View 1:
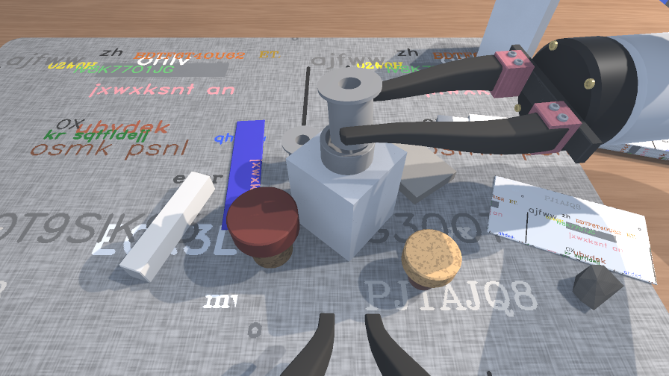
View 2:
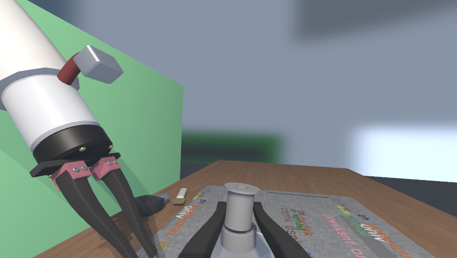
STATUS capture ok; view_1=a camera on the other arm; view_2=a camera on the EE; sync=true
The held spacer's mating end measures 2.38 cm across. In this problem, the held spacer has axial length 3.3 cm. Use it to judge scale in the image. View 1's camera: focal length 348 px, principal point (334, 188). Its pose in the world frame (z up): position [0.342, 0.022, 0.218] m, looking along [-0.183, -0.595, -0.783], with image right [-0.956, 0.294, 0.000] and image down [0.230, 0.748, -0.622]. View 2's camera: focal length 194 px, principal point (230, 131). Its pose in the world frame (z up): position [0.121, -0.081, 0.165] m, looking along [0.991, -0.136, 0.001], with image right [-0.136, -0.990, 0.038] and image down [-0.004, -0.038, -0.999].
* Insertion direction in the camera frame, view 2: [-0.04, 1.00, 0.00]
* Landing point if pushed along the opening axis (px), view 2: (237, 226)
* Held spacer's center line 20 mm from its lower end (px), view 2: (240, 201)

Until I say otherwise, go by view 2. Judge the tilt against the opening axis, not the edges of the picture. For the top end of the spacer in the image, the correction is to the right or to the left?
left

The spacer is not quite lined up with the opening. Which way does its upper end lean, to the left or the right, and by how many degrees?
To the right, 5°
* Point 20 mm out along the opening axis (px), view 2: (239, 203)
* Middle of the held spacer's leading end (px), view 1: (351, 136)
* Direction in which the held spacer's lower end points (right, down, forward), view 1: [0.06, 0.68, 0.73]
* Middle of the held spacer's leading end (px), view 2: (237, 224)
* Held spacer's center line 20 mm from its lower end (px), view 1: (350, 106)
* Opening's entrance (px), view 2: (238, 225)
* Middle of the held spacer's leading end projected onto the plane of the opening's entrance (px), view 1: (351, 138)

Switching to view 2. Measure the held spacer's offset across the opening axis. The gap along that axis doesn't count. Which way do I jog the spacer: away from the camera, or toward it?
away

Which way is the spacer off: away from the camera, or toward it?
toward
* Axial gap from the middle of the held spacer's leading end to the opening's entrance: 0.19 cm

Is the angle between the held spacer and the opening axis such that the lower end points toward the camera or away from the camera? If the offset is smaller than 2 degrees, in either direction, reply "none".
Toward

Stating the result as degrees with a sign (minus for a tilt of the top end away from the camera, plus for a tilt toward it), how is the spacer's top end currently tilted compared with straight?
-3°
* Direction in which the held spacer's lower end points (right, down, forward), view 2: [-0.13, 0.99, -0.05]
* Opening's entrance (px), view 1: (347, 137)

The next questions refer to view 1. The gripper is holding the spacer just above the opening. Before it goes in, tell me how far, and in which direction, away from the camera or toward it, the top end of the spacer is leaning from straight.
4 degrees, away from the camera
